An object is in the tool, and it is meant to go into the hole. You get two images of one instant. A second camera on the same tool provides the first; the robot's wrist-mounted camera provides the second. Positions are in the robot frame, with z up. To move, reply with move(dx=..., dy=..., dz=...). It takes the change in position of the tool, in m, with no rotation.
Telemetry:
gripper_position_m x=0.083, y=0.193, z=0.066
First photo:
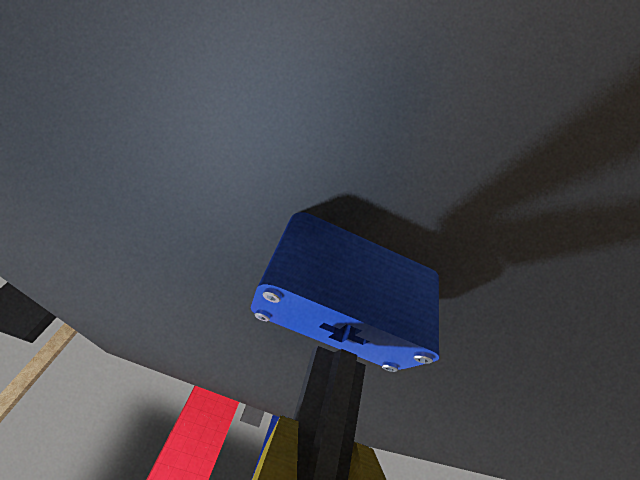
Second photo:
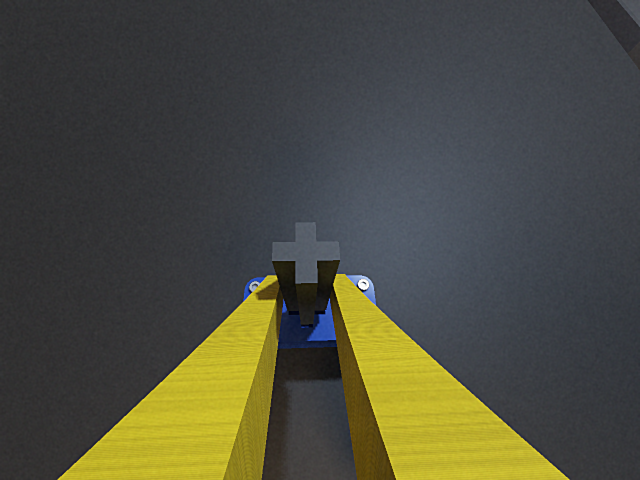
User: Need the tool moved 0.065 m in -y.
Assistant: move(dx=0.000, dy=-0.065, dz=0.000)

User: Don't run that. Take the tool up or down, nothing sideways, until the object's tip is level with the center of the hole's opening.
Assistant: move(dx=0.000, dy=0.000, dz=-0.008)
